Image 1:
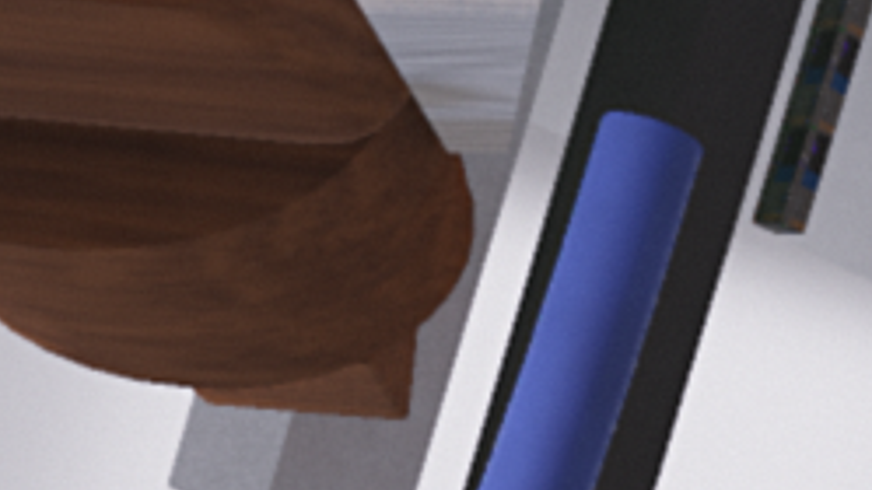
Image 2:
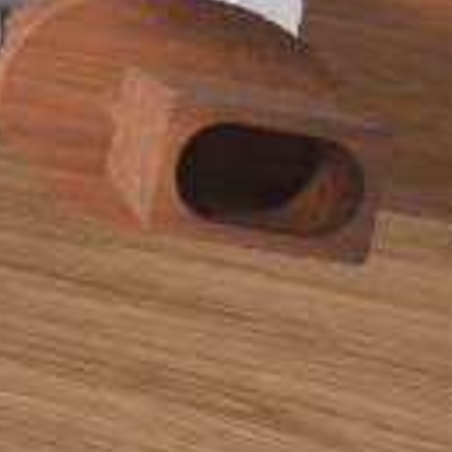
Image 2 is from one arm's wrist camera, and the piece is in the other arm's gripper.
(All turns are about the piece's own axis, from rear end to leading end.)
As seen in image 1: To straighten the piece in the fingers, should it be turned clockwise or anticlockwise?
anticlockwise

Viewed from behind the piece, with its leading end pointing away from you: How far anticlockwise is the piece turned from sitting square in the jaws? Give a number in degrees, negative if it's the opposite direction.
-5

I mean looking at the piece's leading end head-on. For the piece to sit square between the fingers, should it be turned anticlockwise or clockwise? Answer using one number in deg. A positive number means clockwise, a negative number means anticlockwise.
+5

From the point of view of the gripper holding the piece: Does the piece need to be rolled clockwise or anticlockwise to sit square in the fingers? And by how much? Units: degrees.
5 deg anticlockwise
